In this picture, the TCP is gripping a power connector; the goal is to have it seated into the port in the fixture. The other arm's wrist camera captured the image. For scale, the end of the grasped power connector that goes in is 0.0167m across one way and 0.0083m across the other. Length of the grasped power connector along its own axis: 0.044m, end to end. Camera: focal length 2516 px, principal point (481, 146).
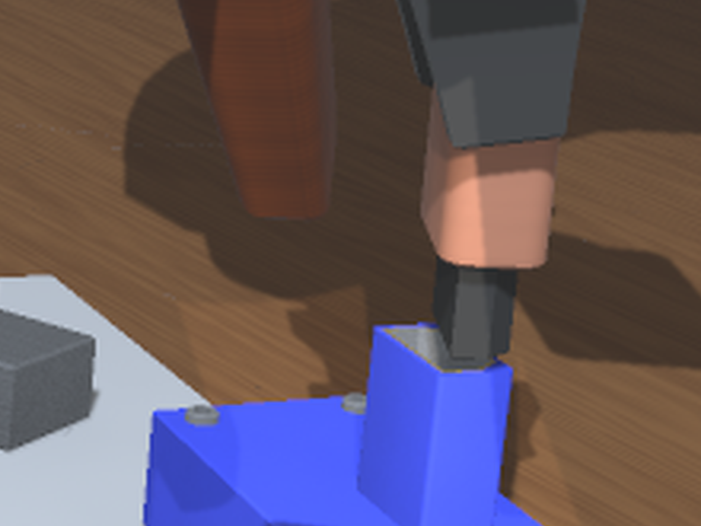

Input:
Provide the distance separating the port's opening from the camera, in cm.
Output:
33.9 cm
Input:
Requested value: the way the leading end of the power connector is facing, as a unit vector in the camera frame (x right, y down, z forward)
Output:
[-0.10, 0.95, 0.29]
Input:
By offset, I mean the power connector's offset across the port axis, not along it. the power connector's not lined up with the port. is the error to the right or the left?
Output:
to the right
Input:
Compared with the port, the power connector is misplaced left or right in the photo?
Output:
Right
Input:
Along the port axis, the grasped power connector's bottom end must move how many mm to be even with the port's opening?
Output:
2.7 mm
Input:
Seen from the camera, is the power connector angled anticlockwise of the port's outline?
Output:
No
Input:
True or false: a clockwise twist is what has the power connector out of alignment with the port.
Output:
True
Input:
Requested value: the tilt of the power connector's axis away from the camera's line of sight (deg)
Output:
69
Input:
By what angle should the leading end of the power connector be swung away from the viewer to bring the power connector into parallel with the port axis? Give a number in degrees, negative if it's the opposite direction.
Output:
-3
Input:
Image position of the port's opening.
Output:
(442, 348)
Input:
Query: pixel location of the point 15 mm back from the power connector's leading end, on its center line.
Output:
(482, 230)
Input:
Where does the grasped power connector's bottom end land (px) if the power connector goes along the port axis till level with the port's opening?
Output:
(468, 355)
